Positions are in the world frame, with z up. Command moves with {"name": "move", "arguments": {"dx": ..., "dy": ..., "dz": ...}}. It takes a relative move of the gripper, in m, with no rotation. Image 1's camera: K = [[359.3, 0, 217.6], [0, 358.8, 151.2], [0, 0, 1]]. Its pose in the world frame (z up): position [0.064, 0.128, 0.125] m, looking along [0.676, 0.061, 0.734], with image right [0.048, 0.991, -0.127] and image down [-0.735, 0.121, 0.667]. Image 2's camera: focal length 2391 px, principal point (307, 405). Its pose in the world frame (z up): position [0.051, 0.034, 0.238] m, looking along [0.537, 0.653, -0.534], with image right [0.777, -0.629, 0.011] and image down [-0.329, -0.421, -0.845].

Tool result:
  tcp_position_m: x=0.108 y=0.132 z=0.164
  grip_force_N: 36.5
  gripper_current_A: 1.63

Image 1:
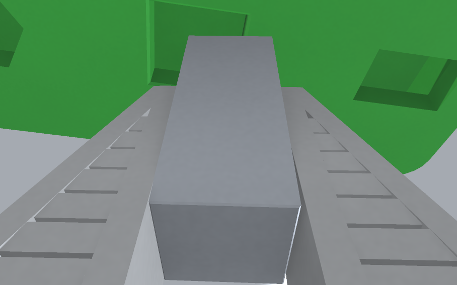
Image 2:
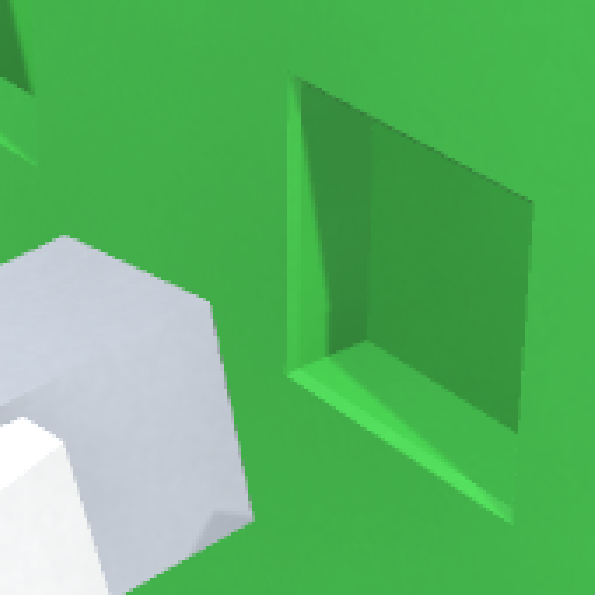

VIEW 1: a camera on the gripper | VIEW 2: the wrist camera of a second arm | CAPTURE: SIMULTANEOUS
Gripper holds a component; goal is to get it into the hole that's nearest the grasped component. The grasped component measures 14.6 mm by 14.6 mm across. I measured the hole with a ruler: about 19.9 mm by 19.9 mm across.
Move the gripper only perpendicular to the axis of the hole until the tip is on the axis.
{"name": "move", "arguments": {"dx": 0.000, "dy": -0.007, "dz": 0.004}}

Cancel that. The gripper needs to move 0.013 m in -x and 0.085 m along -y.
{"name": "move", "arguments": {"dx": -0.013, "dy": -0.085, "dz": 0.000}}
